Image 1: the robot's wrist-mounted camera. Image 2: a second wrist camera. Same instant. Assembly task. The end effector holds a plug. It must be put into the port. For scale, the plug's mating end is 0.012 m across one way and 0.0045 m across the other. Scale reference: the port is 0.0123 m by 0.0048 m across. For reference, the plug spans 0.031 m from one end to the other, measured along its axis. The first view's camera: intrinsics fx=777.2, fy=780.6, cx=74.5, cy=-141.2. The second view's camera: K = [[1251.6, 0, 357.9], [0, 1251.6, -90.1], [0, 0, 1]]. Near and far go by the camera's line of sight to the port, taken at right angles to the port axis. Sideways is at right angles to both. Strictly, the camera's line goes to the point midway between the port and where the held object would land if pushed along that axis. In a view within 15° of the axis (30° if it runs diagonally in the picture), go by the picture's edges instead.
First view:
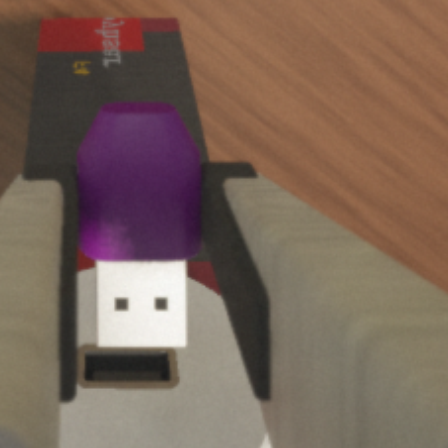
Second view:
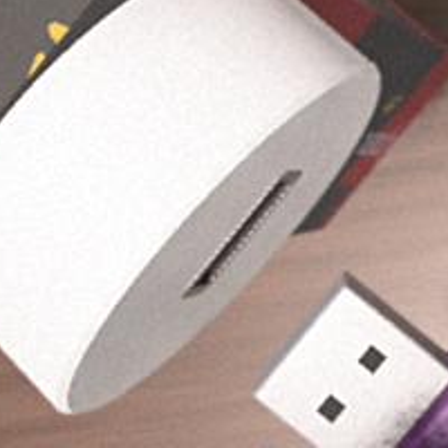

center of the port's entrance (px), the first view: (127,366)
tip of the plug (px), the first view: (140,338)
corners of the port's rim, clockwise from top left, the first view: (84,351), (168,351), (171,381), (84,381)
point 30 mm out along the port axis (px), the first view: (128,191)
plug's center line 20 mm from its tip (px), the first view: (139,187)
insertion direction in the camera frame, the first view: [0.01, 0.96, 0.29]
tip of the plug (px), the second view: (299,330)
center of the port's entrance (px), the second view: (243,233)
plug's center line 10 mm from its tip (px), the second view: (390,405)
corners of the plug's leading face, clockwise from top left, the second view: (344,267), (344,284), (251,396), (255,375)
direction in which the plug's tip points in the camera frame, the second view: [-0.77, -0.64, -0.03]
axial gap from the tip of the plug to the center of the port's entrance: 10 mm
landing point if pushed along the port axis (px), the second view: (216,250)
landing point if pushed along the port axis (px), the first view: (140,393)

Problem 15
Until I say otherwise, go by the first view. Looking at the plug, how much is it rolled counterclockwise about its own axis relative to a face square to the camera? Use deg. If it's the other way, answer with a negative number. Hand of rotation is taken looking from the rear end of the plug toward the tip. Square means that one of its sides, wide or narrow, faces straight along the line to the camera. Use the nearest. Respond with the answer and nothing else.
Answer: 4

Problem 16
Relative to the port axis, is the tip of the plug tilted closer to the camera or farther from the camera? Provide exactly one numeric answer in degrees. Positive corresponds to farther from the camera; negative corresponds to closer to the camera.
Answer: -19

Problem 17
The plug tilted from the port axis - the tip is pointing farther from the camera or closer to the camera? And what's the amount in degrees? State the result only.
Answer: 19° closer

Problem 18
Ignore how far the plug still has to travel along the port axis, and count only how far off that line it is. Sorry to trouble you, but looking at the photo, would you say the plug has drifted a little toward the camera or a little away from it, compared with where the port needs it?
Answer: toward

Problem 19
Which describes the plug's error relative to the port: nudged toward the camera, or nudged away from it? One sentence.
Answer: It's nudged toward the camera.

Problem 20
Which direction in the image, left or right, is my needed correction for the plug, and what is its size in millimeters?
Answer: Left, 2 mm

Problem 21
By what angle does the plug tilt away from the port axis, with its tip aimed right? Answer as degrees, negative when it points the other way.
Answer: 1

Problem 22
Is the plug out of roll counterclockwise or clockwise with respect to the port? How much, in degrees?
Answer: 1° counterclockwise
